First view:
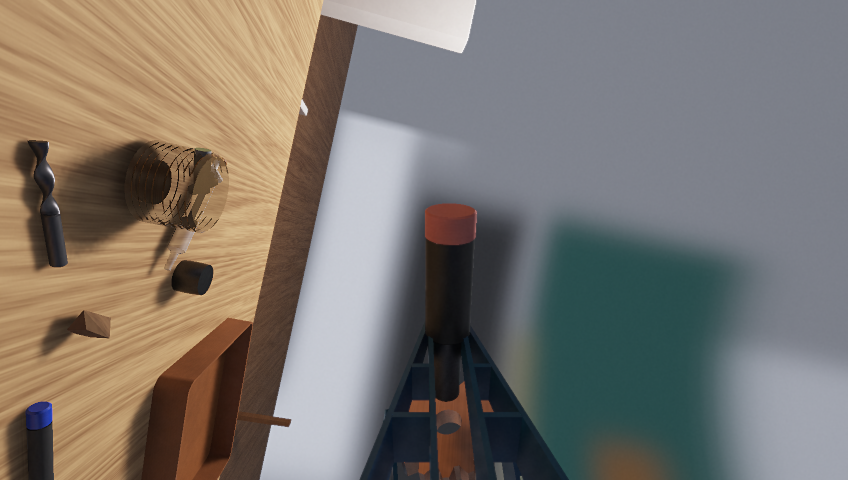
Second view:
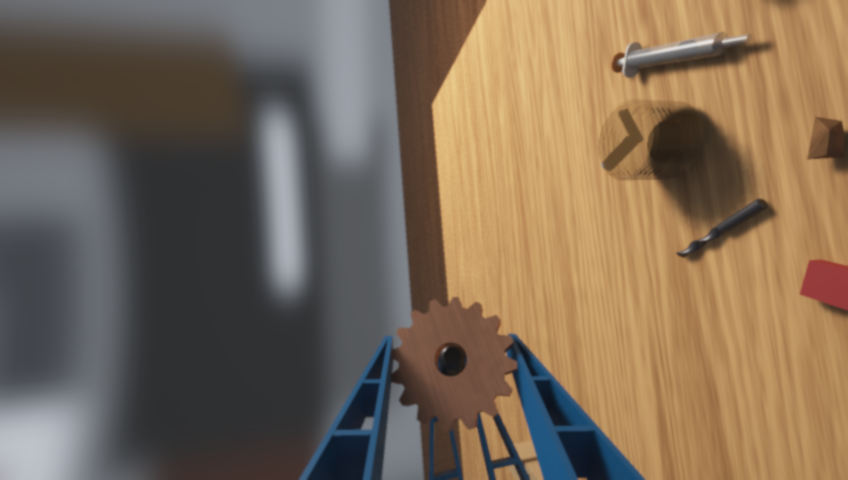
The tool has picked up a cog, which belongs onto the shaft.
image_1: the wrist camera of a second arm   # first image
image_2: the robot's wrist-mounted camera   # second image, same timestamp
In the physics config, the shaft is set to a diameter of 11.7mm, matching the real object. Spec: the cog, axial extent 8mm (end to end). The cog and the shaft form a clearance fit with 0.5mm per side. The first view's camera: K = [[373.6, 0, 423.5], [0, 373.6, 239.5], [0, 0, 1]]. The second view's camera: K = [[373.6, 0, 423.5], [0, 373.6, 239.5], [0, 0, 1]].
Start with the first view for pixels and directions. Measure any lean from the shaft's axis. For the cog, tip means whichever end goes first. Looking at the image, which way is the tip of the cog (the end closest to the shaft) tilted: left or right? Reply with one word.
left
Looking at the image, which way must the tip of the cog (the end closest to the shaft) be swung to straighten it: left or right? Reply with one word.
right
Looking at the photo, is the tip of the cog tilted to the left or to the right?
To the left.
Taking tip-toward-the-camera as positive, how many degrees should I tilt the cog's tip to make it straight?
-3 degrees
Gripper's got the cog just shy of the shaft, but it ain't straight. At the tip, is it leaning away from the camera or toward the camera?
Toward
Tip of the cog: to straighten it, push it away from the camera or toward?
Away
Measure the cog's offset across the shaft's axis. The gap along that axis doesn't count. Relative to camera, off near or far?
Near
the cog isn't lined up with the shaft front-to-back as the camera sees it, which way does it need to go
back, away from the camera
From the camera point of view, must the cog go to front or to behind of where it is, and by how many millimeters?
To behind, 4.1 mm
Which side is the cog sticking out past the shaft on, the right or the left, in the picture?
right
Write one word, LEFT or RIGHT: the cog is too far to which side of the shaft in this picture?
RIGHT
